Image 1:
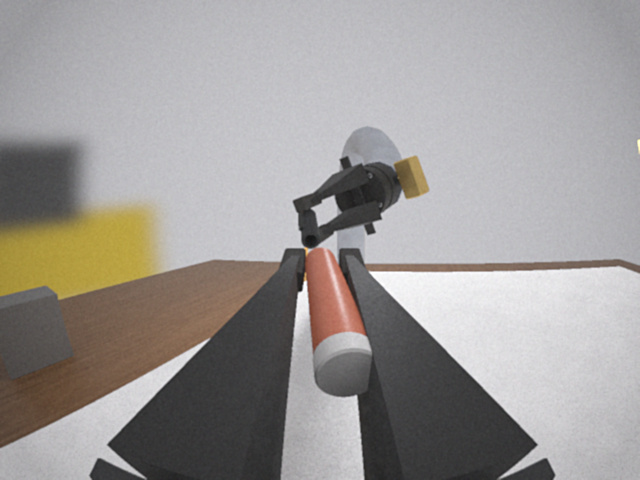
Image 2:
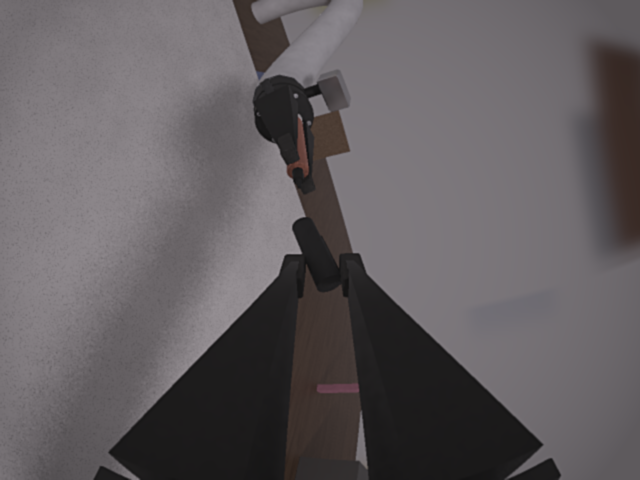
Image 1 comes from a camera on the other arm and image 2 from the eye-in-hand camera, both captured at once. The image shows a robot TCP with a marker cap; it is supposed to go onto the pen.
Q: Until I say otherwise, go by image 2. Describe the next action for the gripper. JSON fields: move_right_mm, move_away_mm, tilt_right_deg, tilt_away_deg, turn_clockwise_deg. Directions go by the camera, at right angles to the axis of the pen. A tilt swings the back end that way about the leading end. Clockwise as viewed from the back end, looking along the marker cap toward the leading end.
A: {"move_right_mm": 0.1, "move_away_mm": -2.6, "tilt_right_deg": -14, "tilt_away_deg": 5, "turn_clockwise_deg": 0}
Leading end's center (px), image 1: [310, 240]
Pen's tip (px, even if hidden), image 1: [317, 252]
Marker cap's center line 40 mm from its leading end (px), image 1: [308, 216]
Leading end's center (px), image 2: [302, 225]
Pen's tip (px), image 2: [299, 187]
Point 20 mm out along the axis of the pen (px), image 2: [301, 209]
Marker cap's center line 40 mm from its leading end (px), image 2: [328, 281]
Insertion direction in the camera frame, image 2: [-0.12, -0.79, 0.60]
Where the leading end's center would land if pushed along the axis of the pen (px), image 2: [299, 190]
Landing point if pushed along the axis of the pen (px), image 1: [313, 254]
